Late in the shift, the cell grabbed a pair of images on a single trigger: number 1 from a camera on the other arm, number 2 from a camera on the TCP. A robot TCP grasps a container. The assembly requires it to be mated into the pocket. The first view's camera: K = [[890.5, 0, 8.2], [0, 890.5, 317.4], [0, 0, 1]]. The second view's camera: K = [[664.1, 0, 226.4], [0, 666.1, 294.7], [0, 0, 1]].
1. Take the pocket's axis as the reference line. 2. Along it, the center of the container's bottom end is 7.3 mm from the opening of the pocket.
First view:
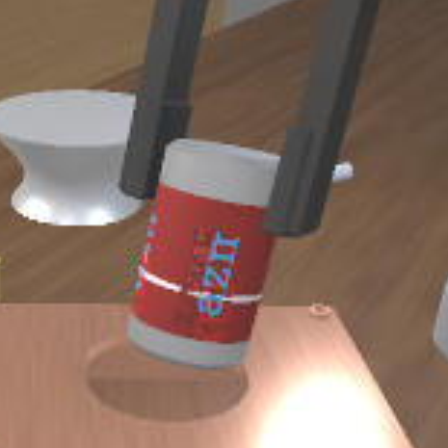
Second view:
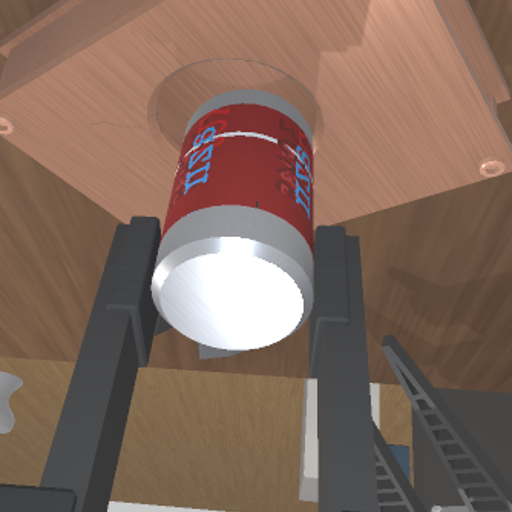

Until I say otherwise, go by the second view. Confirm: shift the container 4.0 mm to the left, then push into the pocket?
No. Tilt the container's rear end 15° away from the viewer, pivoting on its leading end. Then make that move, and push it straight in.
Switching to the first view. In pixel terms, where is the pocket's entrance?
[163, 372]
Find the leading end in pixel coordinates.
[184, 350]
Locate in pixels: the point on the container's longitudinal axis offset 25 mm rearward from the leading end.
[205, 261]
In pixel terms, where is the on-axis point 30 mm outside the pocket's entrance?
[171, 274]
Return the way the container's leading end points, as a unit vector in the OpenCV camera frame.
[-0.16, 0.94, 0.30]
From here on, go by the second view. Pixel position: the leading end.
[248, 143]
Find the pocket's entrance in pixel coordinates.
[234, 127]
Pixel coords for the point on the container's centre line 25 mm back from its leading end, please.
[241, 207]
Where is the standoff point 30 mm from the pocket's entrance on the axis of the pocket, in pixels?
[223, 224]
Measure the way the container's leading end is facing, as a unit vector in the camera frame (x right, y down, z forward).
[0.09, -0.73, 0.68]
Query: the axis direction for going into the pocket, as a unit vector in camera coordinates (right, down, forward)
[0.10, -0.88, 0.46]
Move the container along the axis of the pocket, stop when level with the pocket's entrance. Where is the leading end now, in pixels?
[251, 120]
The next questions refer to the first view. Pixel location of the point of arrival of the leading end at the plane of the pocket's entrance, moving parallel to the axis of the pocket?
[181, 372]
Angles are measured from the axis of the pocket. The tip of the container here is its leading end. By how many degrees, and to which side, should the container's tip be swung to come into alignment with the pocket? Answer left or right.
7 degrees, right
